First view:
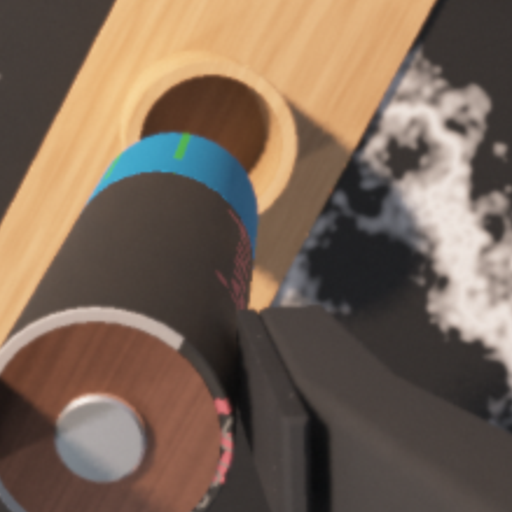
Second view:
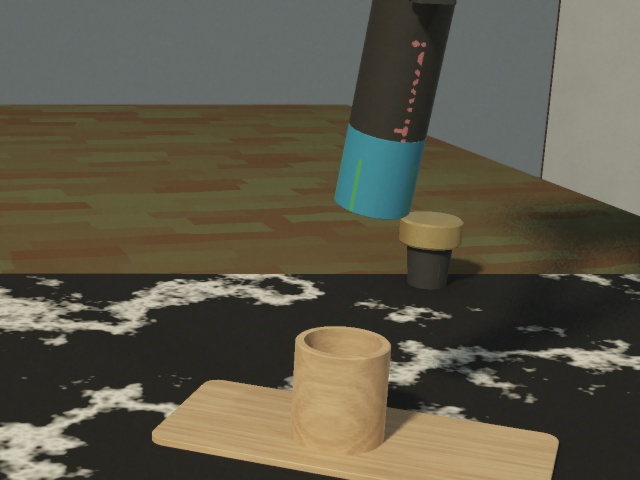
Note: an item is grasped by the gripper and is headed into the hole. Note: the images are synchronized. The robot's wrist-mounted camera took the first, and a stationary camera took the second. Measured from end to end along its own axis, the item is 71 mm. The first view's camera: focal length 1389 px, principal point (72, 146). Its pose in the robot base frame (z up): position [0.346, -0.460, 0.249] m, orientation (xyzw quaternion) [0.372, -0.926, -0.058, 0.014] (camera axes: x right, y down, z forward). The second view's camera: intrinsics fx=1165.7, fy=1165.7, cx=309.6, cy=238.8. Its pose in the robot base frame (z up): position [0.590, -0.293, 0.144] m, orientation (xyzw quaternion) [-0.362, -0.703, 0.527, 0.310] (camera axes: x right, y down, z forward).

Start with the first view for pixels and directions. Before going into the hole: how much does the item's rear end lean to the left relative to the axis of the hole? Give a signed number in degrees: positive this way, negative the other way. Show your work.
Leading end at (176, 212)
50 mm back along its center line: (130, 347)
If it were straight, that would be at (207, 301)
The difference has a component of 75.9 px to the left
At about 10.79 px/mm, that's 75.9 / 10.79 = 7.0 mm
Its rear end leans asin(7.0 / 50) = 8° that way, so its leading end points to the right
=> +8

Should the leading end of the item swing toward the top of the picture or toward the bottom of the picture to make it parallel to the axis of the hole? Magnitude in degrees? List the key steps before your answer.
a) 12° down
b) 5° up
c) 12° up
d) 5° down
Leading end at (176, 212)
50 mm back along its center line: (130, 347)
If it were straight, that would be at (207, 301)
The difference has a component of 48.6 px toward the bottom of the picture
At about 10.49 px/mm, that's 48.6 / 10.49 = 4.6 mm
Its rear end leans asin(4.6 / 50) = 5° that way, so its leading end points toward the top of the picture
=> d

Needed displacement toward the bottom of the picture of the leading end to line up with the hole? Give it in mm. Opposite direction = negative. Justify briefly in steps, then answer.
Leading end at (176, 212), hole at (210, 146)
Gap along the axis ≈ 42.2 mm
Pushed straight in, it lands at (160, 168)
Its miss has a component of 22.7 px toward the bottom of the picture
Scale that way ≈ 6.25 px/mm
Offset = 22.7 / 6.25 = 3.6 mm
=> -3.6
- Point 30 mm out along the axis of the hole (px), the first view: (228, 171)
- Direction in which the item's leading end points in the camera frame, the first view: [0.16, -0.21, 0.97]
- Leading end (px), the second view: (371, 205)
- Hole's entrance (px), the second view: (343, 341)
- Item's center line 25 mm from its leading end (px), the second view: (389, 118)
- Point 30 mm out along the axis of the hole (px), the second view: (349, 241)
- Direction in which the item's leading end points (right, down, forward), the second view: [-0.17, 0.92, 0.36]
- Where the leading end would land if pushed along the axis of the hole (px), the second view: (361, 350)

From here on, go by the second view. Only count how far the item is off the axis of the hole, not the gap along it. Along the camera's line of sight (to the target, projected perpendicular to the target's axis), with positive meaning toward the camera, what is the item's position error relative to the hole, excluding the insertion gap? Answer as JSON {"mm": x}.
{"mm": 6.7}

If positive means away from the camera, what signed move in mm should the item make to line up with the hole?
+6.7 mm

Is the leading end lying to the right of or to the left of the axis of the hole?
Right
